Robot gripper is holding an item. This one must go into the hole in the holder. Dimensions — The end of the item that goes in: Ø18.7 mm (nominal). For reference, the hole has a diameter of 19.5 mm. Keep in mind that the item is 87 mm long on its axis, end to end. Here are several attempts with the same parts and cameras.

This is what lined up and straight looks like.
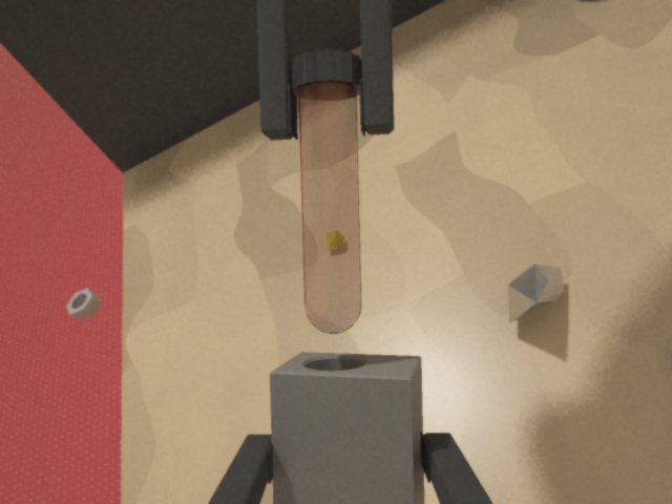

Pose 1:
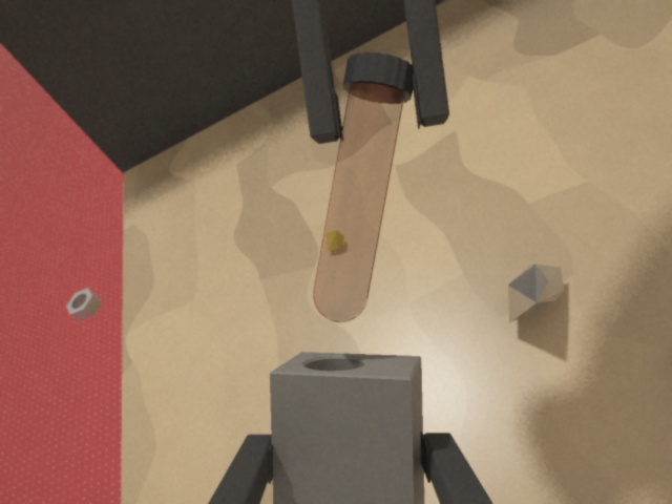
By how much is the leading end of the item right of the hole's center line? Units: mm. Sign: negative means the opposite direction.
+0.7
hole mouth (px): [334, 362]

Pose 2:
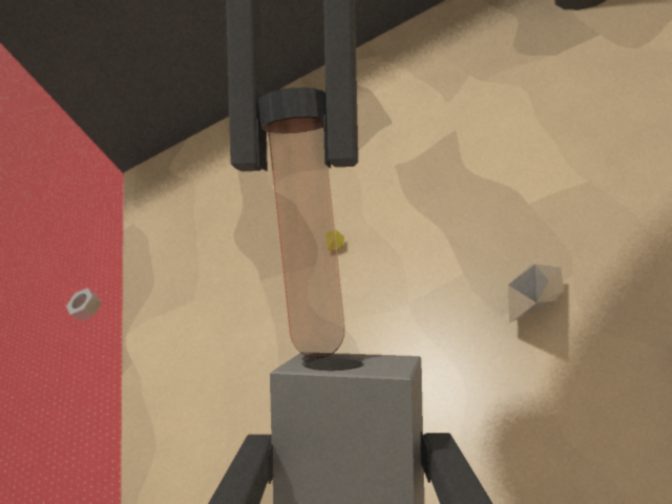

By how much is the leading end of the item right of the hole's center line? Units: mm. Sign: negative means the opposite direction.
-4.7
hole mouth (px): [334, 362]

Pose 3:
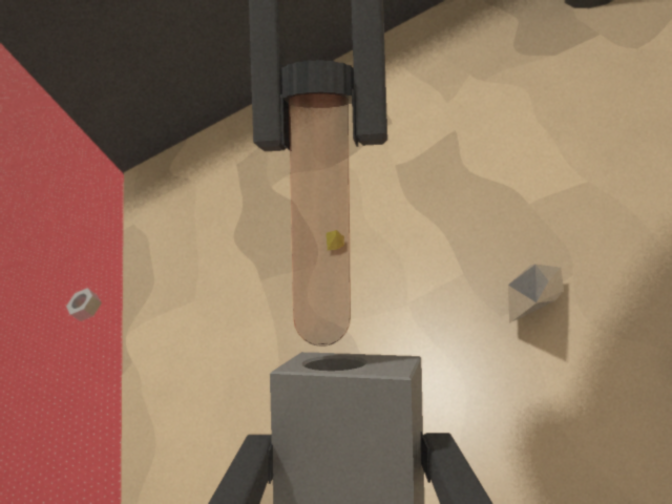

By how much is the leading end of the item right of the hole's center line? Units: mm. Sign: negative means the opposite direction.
-3.8
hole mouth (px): [334, 362]

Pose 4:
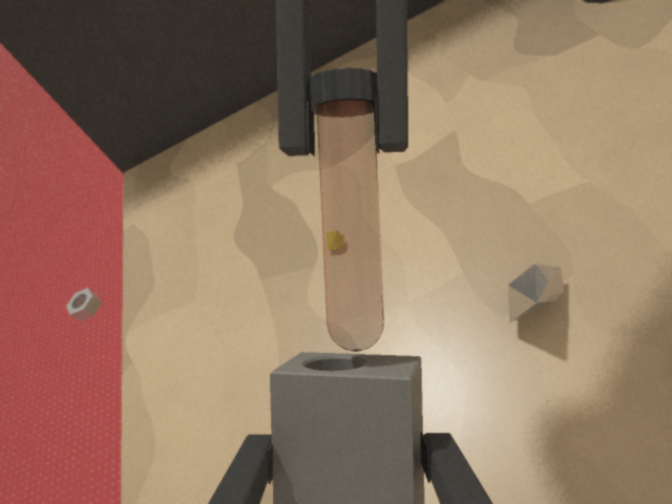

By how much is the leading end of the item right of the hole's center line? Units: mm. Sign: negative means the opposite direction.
+7.2
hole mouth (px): [334, 362]

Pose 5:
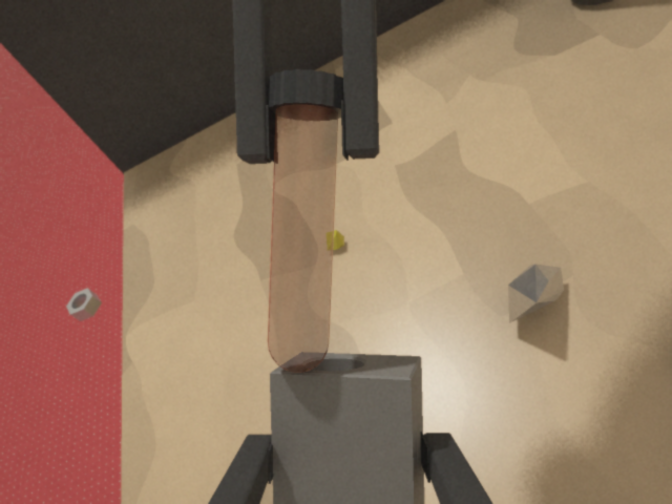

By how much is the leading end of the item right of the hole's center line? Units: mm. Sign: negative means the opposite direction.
-11.7
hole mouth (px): [334, 362]
